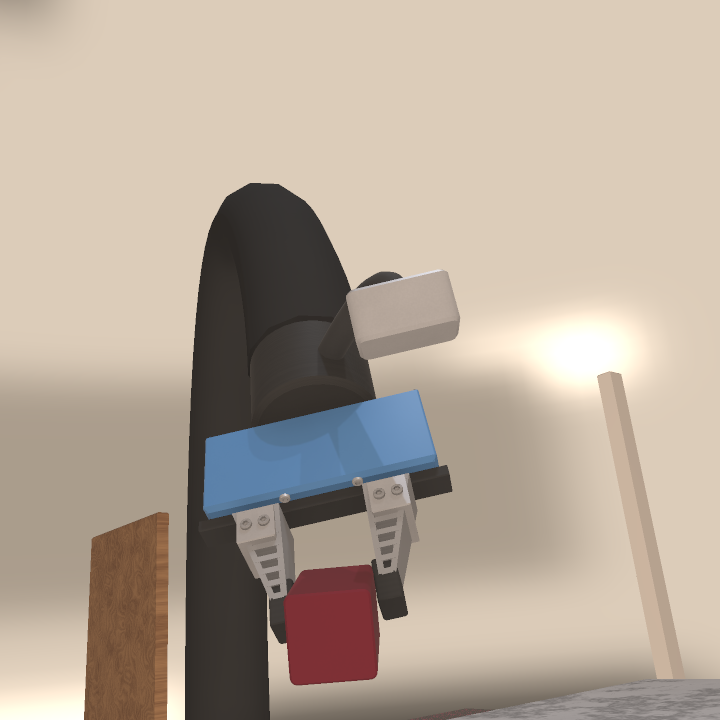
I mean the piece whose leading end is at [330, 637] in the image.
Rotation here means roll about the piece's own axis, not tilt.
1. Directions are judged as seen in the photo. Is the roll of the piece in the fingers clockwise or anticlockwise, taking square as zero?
clockwise
